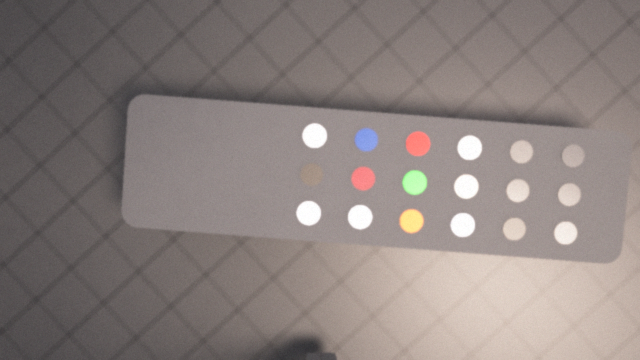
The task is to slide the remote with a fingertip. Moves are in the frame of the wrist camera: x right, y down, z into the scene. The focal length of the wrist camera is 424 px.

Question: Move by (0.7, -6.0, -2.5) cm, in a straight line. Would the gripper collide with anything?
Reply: No.
